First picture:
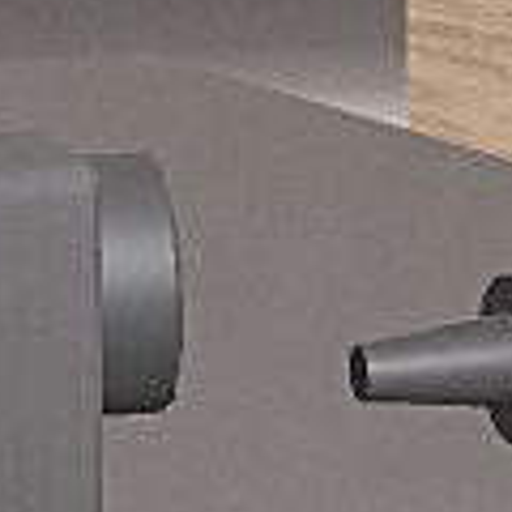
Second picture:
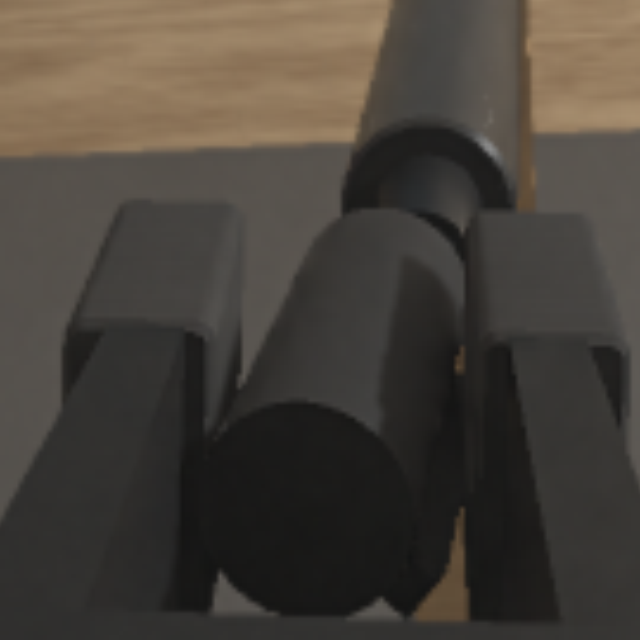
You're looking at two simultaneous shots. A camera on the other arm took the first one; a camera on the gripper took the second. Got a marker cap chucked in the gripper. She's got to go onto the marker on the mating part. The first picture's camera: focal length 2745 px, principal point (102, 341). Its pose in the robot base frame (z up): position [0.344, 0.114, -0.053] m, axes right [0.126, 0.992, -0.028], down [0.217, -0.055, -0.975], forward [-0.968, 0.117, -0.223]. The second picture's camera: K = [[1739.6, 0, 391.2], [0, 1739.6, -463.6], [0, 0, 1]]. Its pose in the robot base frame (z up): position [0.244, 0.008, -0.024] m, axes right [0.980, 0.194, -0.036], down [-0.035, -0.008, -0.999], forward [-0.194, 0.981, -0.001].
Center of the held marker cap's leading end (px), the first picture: (158, 279)
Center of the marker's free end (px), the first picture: (358, 373)
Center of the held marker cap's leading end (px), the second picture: (384, 292)
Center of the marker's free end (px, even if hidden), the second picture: (415, 303)
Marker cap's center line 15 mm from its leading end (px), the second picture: (347, 394)
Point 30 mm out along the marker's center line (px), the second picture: (386, 520)
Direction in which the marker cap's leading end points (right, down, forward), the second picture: [0.16, -0.01, 0.99]
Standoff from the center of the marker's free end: 9.5 mm
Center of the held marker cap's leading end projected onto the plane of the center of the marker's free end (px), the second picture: (393, 239)
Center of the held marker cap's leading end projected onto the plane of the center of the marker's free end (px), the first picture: (347, 265)
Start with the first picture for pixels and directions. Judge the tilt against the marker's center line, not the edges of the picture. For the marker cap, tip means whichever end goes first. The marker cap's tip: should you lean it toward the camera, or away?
away
